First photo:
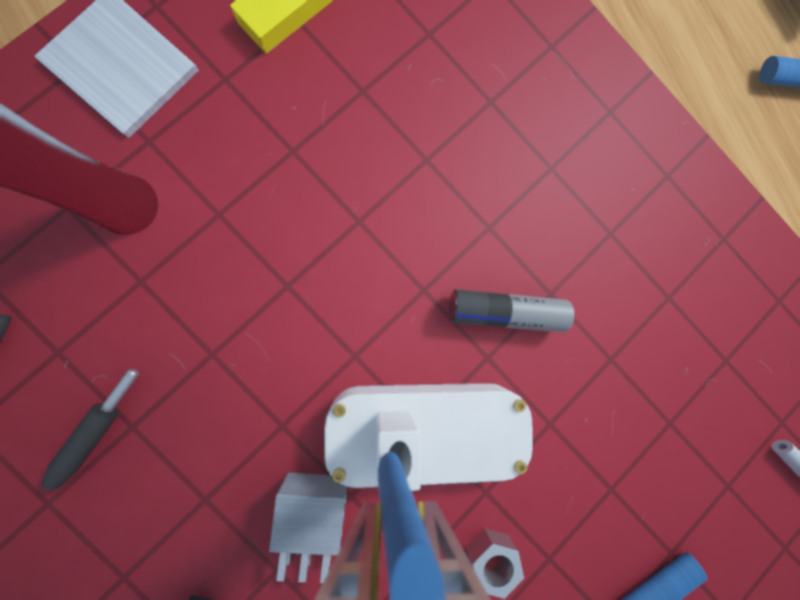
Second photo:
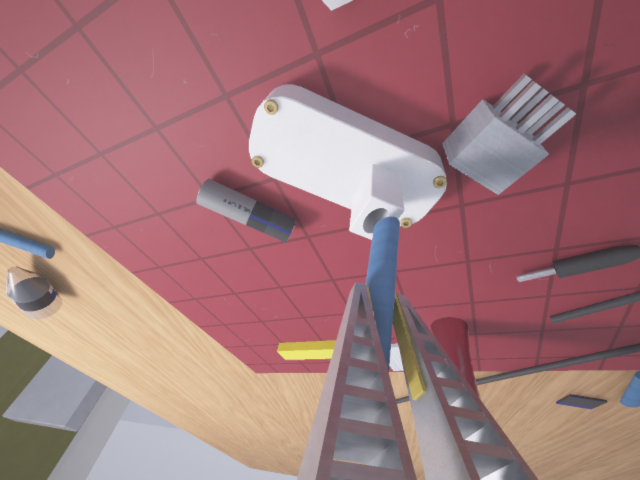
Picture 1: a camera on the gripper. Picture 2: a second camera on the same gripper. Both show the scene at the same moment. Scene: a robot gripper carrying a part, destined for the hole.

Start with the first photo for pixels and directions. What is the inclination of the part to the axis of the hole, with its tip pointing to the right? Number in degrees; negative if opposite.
-2

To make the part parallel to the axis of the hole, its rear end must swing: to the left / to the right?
Left

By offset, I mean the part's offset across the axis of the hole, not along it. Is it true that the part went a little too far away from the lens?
Yes

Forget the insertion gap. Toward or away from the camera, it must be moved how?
Toward the camera

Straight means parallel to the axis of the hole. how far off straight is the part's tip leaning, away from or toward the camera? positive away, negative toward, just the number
+9°
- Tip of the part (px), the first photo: (390, 474)
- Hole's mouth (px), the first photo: (399, 461)
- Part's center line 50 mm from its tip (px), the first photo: (412, 574)
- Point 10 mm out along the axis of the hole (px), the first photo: (402, 477)
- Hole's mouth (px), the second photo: (375, 221)
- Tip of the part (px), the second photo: (386, 227)
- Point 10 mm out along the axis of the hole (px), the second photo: (375, 240)
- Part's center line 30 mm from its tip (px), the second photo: (377, 304)
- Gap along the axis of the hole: 3.8 mm
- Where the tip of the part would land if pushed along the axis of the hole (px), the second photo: (386, 220)
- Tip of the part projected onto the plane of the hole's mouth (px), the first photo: (389, 468)

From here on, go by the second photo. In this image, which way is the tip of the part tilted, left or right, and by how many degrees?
Right, 5 degrees

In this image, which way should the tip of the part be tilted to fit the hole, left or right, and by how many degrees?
Left, 5 degrees
